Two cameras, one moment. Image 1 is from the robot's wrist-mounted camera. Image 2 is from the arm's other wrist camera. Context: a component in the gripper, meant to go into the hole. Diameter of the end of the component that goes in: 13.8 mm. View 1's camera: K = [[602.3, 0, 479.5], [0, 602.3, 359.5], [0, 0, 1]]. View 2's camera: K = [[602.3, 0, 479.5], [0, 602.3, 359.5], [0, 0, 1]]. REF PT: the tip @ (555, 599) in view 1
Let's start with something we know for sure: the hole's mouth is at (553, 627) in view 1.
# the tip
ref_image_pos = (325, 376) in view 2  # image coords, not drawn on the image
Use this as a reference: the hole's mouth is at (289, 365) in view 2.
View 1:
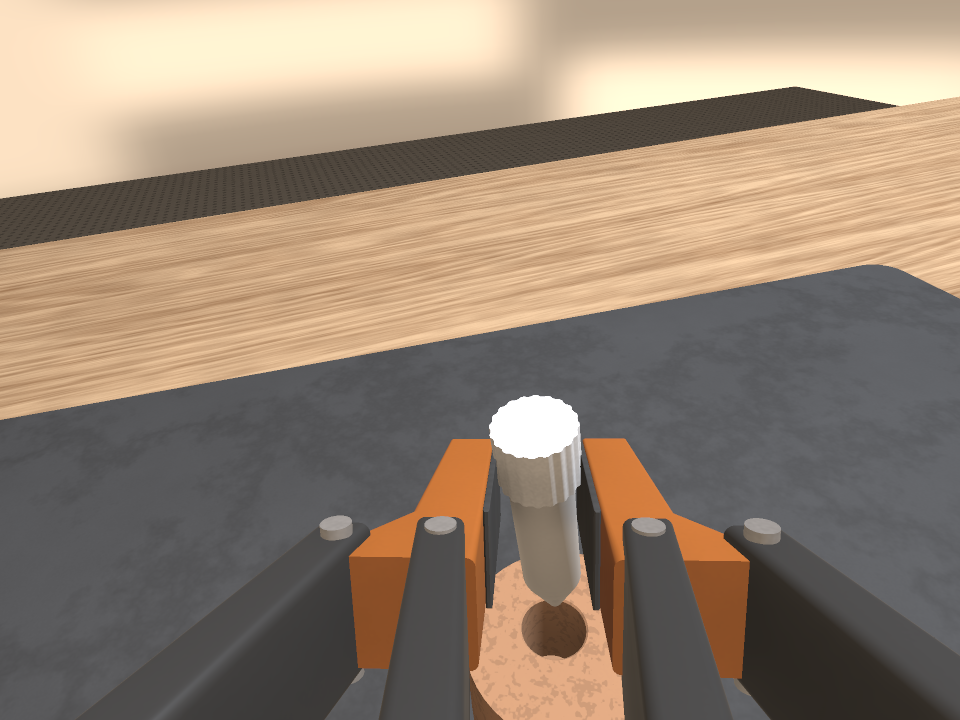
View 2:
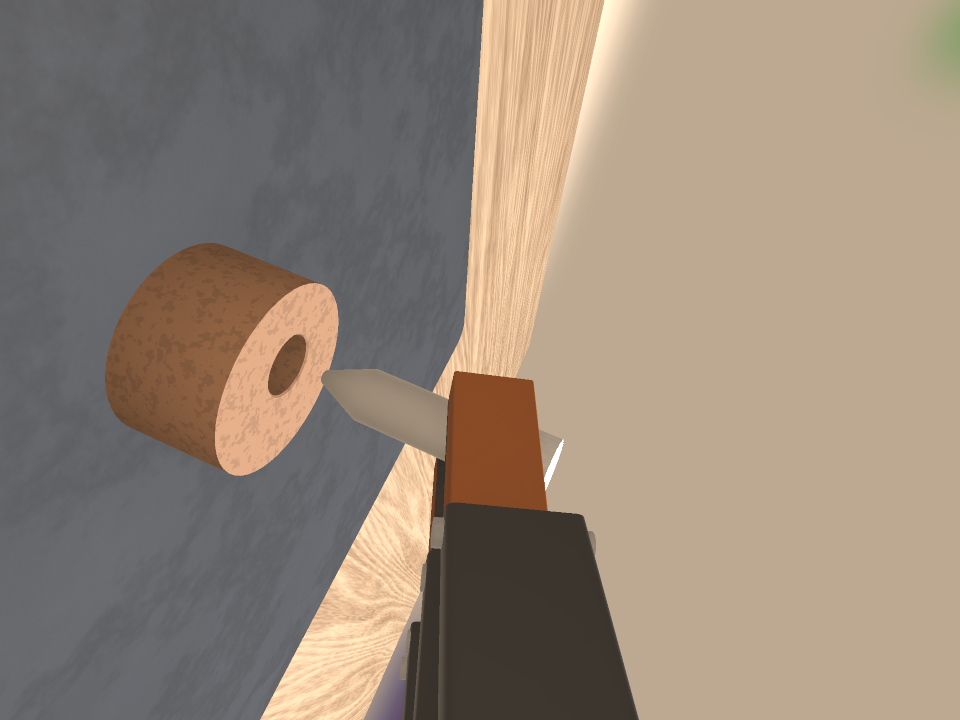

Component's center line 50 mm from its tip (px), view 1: (538, 464)
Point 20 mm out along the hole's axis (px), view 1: (554, 578)
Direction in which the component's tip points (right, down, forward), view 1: [0.14, 0.78, 0.60]
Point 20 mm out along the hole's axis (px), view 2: (359, 395)
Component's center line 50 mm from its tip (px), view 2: (504, 455)
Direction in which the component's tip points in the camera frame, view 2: [-0.90, -0.36, 0.26]
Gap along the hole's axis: 9 mm
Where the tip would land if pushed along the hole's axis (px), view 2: (292, 362)
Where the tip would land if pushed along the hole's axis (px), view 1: (554, 622)
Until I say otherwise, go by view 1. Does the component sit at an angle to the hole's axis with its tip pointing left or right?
Right
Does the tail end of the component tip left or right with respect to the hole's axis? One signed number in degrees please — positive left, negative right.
4
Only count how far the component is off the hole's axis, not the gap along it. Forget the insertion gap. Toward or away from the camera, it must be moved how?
Toward the camera
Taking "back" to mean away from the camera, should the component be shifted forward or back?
forward
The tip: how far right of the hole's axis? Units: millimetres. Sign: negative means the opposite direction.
0
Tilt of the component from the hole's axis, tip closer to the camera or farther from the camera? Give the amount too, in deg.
Farther, 5°
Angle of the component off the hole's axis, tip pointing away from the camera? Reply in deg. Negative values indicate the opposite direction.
5
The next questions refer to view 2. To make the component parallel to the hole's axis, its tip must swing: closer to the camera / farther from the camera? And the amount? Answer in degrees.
Closer, 6°
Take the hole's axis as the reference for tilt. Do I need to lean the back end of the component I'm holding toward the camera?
No.
